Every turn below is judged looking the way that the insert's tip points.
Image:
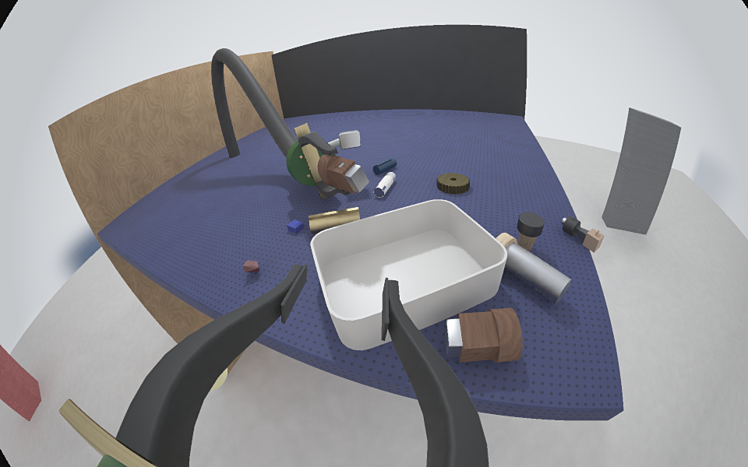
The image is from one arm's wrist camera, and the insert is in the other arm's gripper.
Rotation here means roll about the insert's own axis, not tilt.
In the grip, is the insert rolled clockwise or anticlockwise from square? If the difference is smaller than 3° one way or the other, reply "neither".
Clockwise
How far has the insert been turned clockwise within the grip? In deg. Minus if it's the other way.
+17.7
